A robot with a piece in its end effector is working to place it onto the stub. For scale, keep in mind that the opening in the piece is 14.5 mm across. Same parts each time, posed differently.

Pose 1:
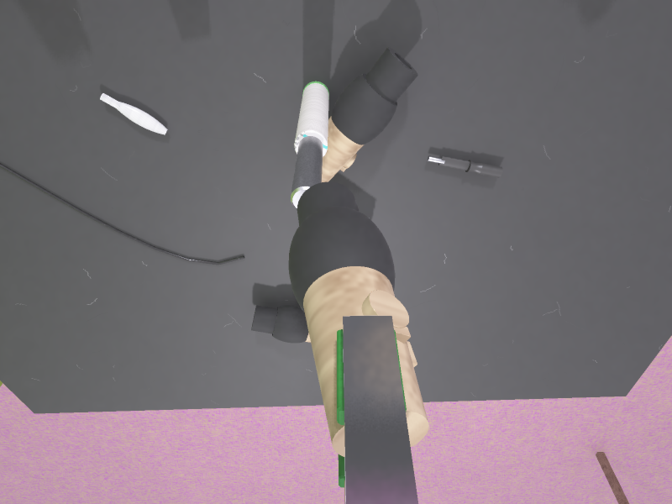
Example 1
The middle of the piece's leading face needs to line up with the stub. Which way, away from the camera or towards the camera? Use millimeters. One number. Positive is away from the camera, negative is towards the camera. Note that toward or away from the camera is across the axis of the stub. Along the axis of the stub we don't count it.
2
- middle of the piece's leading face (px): (326, 207)
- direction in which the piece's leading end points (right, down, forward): [-0.15, -0.64, 0.75]

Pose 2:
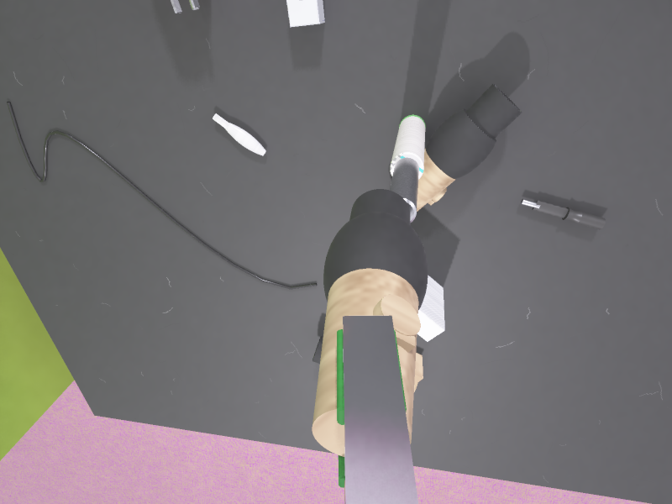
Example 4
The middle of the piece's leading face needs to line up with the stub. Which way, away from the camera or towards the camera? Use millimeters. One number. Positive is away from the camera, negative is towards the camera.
-1
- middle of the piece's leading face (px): (380, 214)
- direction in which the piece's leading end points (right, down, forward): [0.13, -0.61, 0.78]

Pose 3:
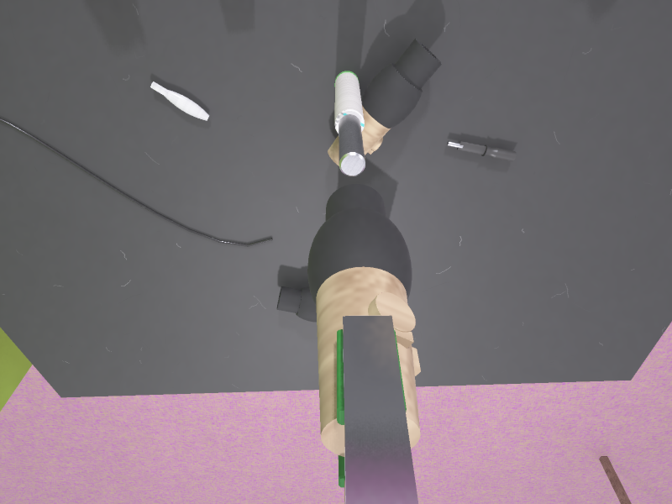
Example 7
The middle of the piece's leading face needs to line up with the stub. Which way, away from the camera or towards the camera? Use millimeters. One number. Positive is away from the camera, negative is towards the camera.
0
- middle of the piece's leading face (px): (355, 209)
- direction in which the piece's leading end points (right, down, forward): [0.00, -0.64, 0.77]

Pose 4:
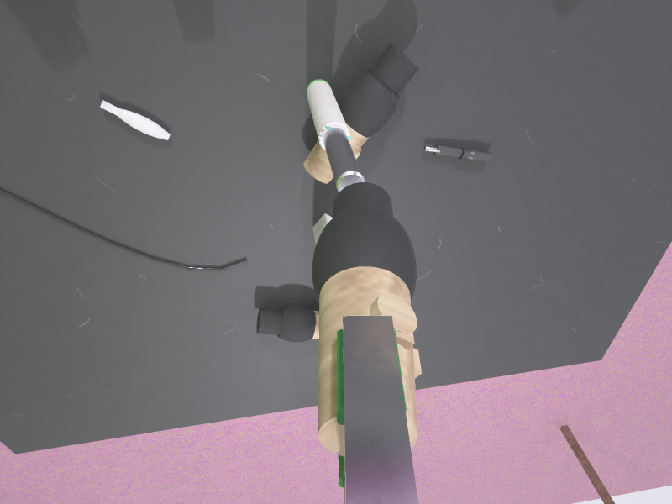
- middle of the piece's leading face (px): (362, 207)
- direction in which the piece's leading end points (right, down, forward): [0.04, -0.64, 0.76]

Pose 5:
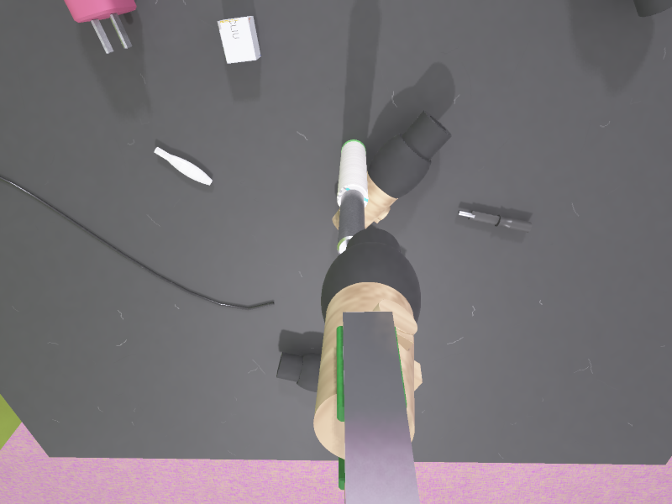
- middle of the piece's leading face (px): (373, 253)
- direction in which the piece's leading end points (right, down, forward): [0.10, -0.42, 0.90]

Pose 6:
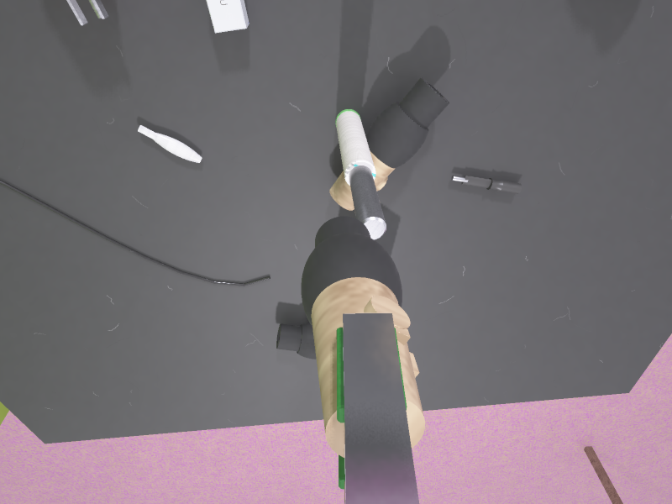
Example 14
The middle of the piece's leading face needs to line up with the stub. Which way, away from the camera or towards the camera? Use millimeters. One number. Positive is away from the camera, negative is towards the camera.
3
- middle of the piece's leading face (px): (342, 241)
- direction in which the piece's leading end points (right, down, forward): [-0.06, -0.48, 0.87]

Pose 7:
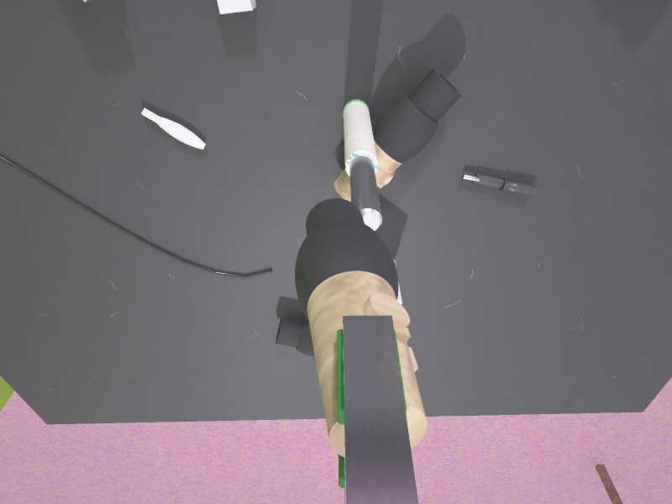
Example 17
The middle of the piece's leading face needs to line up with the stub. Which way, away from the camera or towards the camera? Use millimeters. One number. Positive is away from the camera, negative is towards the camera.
2
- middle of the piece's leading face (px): (334, 223)
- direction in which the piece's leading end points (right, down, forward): [-0.11, -0.57, 0.82]

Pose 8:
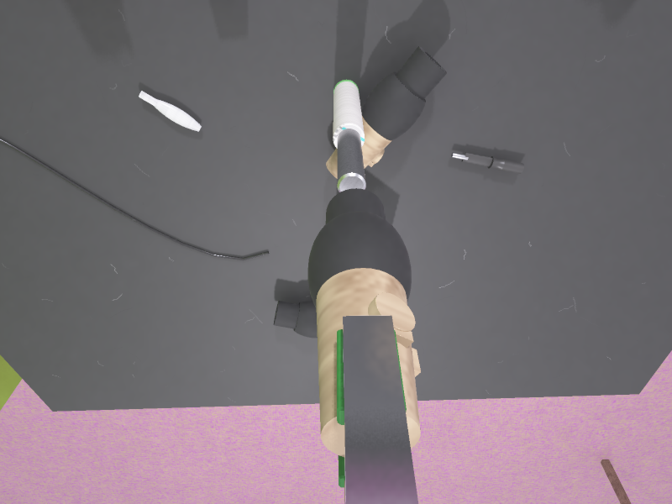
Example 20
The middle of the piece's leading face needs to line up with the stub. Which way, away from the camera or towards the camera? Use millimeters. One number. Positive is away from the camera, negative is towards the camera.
-2
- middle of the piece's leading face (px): (355, 214)
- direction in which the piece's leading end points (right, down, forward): [0.00, -0.62, 0.79]
